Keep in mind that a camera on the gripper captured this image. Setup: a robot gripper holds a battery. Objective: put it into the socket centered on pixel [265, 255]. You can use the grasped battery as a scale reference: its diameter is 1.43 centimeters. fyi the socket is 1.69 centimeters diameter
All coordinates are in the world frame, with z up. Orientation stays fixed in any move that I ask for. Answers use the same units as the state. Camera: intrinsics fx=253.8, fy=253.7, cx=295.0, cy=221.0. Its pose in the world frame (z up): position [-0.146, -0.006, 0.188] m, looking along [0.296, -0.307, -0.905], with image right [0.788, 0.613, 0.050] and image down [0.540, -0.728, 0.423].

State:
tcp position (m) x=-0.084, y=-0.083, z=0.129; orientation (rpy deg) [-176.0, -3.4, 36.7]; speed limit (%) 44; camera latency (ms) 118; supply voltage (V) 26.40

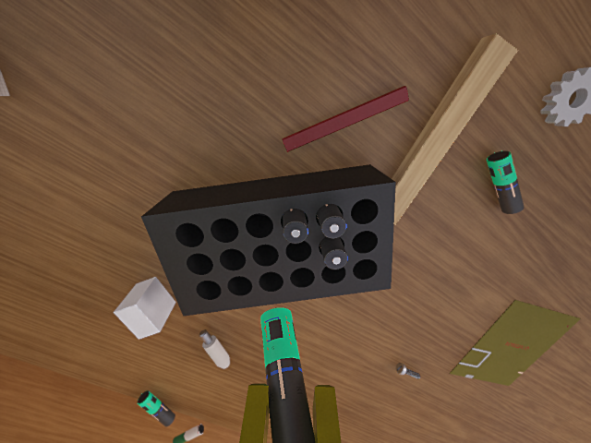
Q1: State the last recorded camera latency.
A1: 118 ms
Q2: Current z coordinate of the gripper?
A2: 0.129 m
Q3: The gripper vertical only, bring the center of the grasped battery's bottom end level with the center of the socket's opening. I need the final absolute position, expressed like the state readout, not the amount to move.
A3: x=-0.084, y=-0.083, z=0.077
